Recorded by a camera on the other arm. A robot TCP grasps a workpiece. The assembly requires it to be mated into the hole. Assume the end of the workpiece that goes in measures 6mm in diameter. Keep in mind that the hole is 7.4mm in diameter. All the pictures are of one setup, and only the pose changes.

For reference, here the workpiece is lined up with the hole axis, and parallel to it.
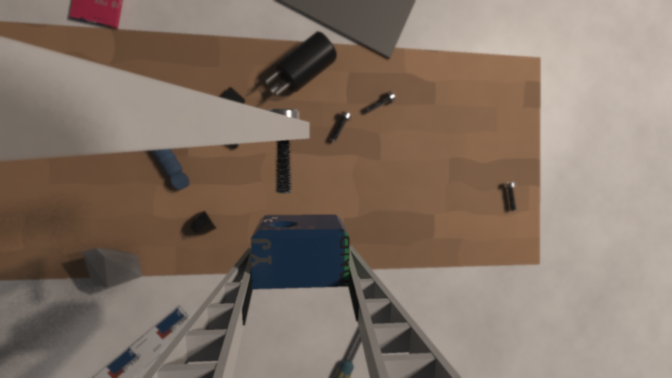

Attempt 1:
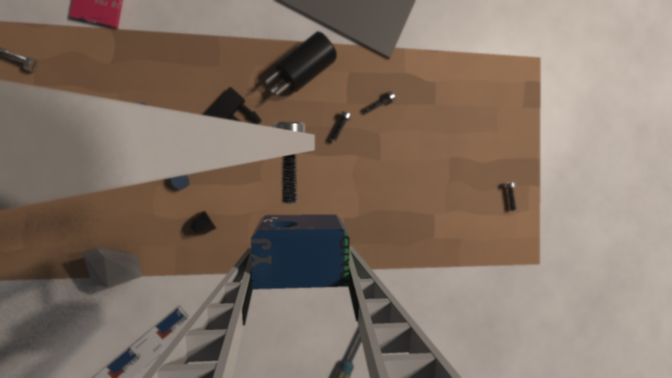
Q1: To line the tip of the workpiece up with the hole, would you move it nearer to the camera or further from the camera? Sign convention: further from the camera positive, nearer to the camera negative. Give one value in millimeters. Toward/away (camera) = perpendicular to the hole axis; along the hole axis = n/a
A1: -3
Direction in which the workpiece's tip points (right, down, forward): [-0.01, 0.99, 0.12]

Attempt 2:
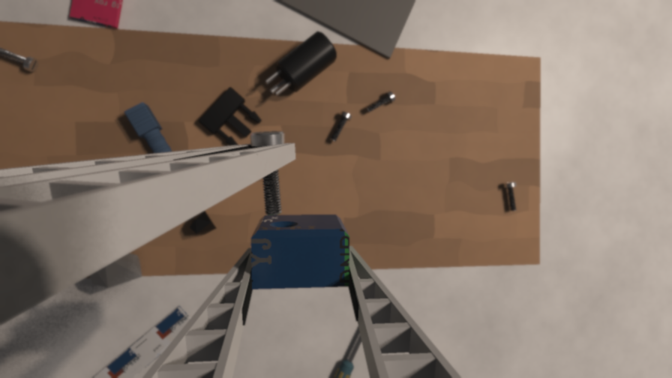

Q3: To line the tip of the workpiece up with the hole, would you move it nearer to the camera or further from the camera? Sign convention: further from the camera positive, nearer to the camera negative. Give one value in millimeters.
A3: -1
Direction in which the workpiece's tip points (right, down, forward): [0.04, 0.98, 0.21]

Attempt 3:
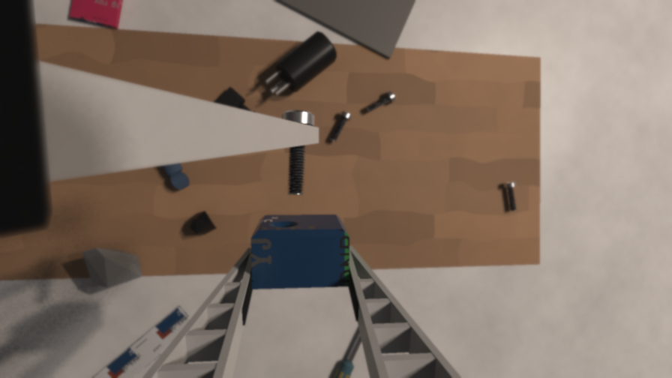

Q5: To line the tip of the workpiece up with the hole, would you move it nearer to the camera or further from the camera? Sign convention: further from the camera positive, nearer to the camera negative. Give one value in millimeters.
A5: 1
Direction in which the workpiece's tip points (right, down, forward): [-0.04, 1.00, -0.05]

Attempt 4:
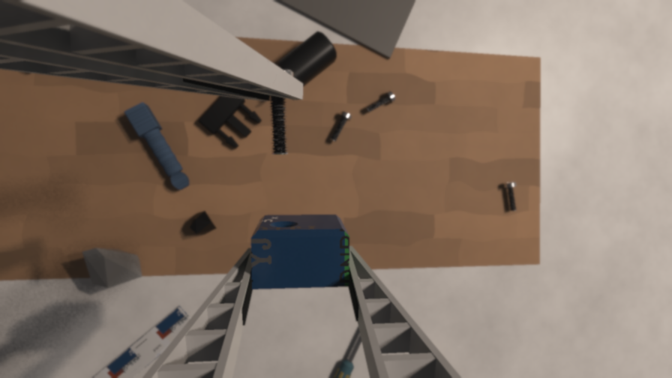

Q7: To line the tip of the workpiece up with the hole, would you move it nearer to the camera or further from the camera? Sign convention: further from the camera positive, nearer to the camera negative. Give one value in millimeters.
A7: -3
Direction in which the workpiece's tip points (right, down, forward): [0.02, 0.99, 0.15]
